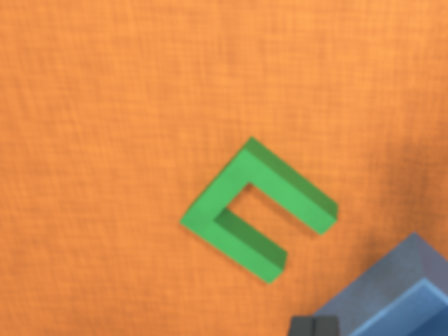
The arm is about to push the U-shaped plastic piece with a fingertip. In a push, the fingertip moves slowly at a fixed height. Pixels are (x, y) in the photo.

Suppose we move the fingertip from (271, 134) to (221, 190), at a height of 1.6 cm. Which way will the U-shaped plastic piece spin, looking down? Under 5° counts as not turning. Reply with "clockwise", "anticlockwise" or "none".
anticlockwise
